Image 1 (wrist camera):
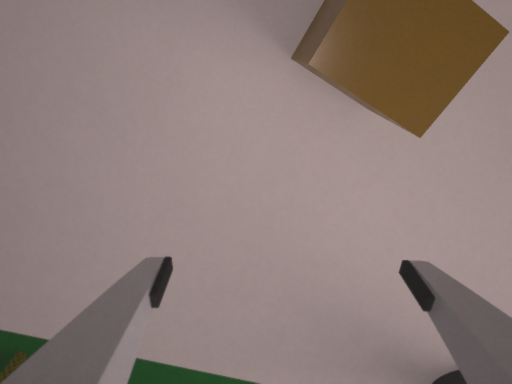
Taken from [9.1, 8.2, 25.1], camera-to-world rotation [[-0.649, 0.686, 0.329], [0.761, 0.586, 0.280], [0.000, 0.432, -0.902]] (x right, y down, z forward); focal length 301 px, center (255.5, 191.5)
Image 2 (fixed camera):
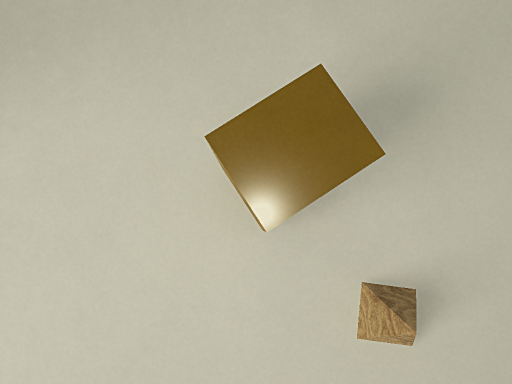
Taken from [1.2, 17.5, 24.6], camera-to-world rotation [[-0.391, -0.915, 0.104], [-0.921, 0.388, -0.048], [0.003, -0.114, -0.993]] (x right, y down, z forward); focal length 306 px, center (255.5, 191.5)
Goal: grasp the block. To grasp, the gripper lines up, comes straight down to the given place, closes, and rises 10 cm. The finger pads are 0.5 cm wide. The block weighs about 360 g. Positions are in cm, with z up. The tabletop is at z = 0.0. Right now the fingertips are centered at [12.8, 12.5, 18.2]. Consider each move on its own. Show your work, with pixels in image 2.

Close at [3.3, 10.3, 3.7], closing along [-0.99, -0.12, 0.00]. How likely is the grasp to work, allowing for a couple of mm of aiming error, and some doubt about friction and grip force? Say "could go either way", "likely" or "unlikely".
Open fingertips: [314, 118] and [363, 198]
Their height above the table: 3.7 cm
Way in: a finger hits the block at [333, 82].
Answer: unlikely

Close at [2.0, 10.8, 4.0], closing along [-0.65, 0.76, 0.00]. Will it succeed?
Open fingertips: [320, 220] and [361, 136]
Their height above the table: 4.0 cm
Way in: clear.
The fingers overlap it by 4.7 cm from their tips.
They meet a corner or a slope.
That's too steep for friction to hold.
Answer: No
